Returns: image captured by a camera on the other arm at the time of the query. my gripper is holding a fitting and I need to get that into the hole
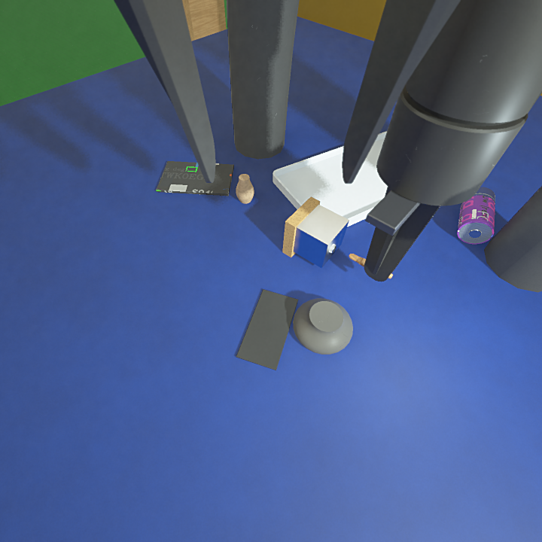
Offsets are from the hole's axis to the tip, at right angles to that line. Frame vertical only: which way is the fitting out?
Toward the top
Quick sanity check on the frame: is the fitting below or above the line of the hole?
Above
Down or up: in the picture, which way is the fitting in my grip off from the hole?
up
